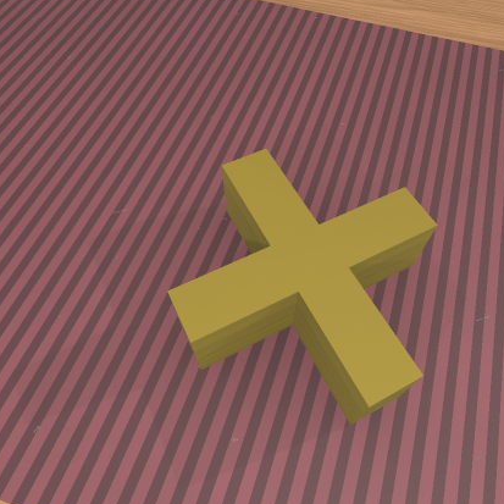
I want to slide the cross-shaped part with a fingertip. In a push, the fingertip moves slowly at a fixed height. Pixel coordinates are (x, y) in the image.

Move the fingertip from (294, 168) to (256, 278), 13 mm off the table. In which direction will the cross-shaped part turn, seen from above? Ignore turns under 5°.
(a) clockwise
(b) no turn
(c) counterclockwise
c
